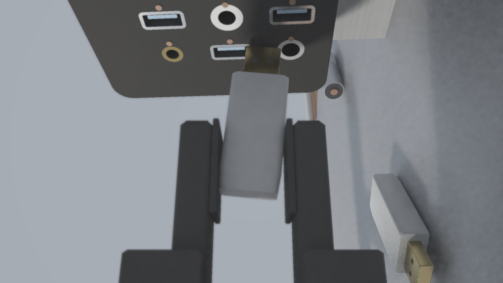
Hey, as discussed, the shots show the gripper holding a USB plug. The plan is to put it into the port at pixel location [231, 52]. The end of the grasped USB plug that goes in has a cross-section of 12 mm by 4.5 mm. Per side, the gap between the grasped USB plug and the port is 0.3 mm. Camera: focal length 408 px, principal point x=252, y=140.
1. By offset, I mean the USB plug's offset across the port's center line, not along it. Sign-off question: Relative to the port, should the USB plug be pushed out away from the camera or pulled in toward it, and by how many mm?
Out away from the camera, 3.2 mm
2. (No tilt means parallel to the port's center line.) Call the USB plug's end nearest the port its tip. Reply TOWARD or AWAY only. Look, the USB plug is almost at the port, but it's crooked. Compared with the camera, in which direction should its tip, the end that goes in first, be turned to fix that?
AWAY
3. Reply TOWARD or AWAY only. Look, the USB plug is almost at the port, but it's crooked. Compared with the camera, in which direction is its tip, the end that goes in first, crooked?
TOWARD
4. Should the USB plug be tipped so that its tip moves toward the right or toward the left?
Its tip should move toward the left.
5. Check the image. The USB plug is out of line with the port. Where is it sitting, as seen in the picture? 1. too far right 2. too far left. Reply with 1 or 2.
1
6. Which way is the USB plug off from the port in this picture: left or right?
right
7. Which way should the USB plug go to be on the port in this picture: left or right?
left
